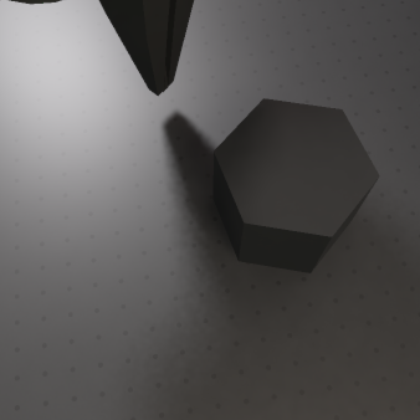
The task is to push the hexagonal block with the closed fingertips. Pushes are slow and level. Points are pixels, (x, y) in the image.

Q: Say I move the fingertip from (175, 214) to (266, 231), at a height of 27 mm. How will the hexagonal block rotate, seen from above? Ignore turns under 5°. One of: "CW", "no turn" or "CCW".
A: CCW
